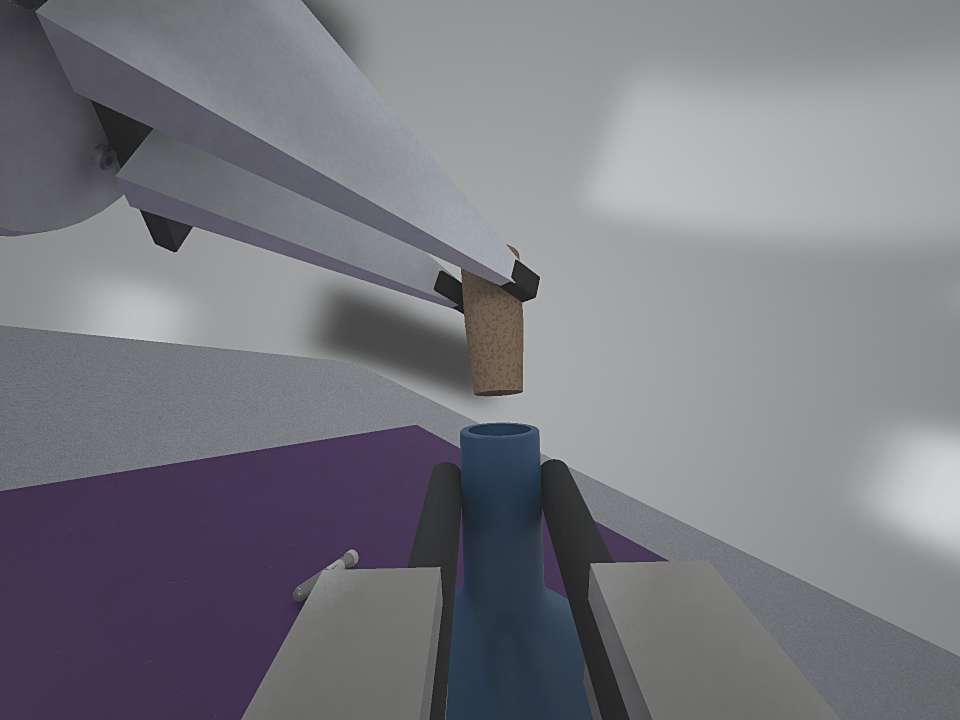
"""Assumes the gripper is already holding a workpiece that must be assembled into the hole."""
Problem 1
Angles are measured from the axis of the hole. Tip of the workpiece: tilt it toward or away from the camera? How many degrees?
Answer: Away, 11°
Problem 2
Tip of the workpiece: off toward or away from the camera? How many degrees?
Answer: Toward, 11°
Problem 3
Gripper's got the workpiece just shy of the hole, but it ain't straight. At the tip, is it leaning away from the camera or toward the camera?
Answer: Toward
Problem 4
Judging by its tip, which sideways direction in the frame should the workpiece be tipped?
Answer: Left
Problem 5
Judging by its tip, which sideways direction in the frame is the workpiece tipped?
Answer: Right
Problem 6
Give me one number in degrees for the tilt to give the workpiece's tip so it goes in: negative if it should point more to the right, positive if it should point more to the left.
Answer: +2°
